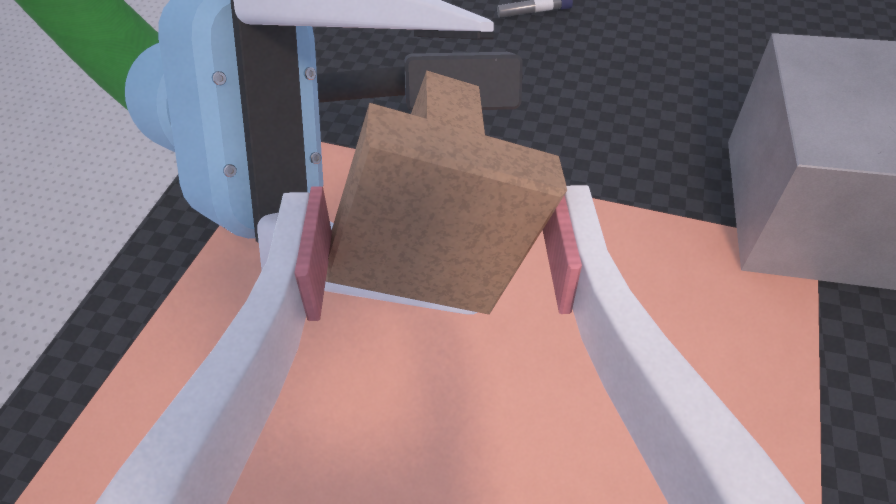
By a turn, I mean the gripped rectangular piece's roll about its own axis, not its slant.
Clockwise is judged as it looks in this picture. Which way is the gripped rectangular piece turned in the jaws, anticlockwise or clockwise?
clockwise
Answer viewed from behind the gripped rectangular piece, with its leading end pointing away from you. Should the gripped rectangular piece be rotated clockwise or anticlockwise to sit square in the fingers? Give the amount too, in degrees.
anticlockwise, 20 degrees
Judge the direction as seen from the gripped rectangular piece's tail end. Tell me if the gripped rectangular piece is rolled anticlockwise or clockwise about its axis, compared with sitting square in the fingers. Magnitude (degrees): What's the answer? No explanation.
clockwise, 20 degrees
